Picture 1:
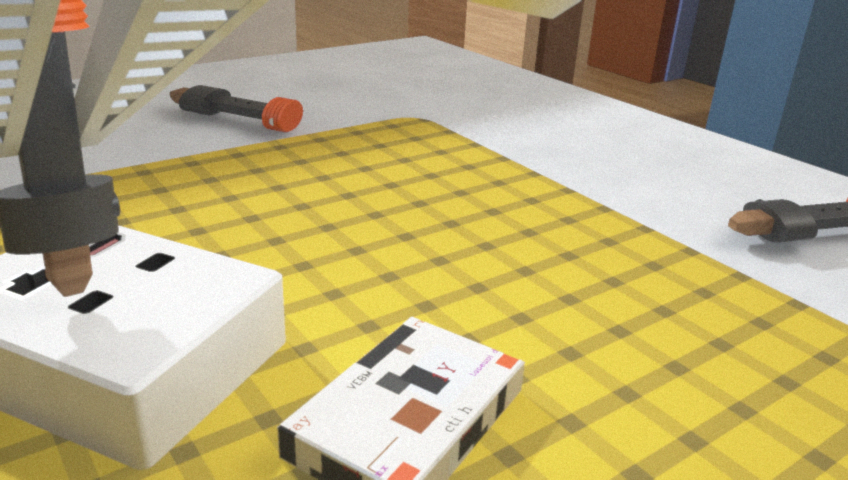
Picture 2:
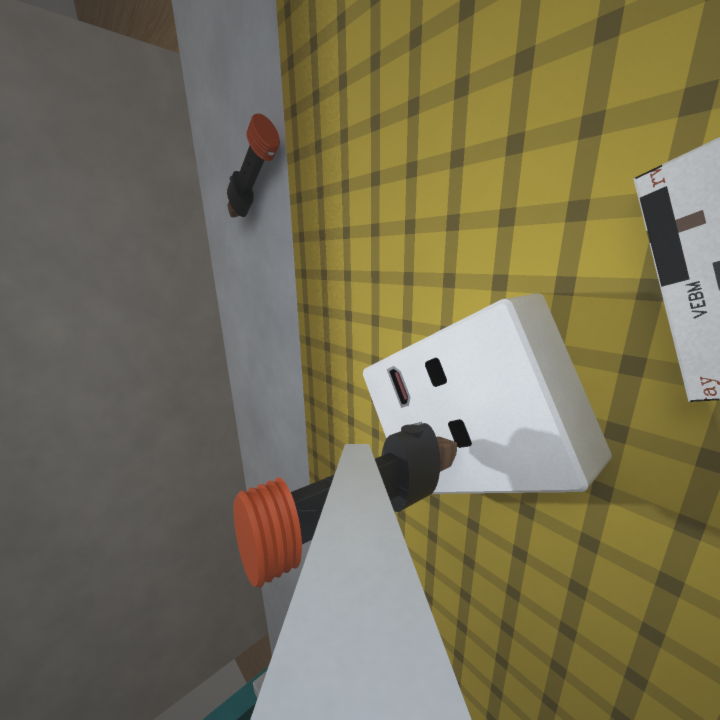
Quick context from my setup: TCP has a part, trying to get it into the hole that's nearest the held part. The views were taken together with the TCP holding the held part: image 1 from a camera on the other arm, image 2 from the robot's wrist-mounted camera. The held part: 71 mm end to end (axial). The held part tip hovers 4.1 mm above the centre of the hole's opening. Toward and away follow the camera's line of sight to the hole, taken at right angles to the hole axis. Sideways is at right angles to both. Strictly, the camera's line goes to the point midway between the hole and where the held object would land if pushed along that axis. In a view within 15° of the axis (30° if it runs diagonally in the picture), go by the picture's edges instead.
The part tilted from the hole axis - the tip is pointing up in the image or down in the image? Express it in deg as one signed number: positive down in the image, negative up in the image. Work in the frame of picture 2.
4

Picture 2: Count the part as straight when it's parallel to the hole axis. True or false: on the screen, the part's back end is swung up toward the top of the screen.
True

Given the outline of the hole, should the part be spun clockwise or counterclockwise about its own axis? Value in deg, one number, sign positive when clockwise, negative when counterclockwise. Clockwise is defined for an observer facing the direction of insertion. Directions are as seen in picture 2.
-27

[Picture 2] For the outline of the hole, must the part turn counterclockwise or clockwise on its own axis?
counterclockwise

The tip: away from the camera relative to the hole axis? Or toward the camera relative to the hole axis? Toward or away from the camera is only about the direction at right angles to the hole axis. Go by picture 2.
away

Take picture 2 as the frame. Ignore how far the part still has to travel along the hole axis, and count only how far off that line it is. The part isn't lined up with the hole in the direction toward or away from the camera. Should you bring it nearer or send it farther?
Nearer

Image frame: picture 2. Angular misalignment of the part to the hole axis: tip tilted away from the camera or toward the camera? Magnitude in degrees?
0°

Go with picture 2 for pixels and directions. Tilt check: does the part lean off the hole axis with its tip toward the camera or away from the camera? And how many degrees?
0°
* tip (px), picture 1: [72, 292]
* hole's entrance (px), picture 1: [90, 301]
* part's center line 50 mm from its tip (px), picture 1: [39, 84]
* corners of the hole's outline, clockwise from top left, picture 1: [64, 307], [95, 289], [116, 296], [86, 315]
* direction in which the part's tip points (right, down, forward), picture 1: [-0.05, 0.92, 0.40]
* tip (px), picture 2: [452, 447]
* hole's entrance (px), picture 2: [459, 433]
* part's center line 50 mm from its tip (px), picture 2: [328, 503]
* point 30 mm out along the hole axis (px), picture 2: [400, 467]
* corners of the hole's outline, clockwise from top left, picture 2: [446, 421], [462, 418], [473, 445], [456, 448]
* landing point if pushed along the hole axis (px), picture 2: [459, 443]
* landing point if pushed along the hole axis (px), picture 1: [75, 306]

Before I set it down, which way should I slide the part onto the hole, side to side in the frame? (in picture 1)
Right

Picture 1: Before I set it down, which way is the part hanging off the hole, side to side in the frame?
Left

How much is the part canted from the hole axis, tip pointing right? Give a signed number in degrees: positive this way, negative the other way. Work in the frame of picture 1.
-2

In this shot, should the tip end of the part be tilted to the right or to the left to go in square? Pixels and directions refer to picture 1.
It should be tilted to the right.
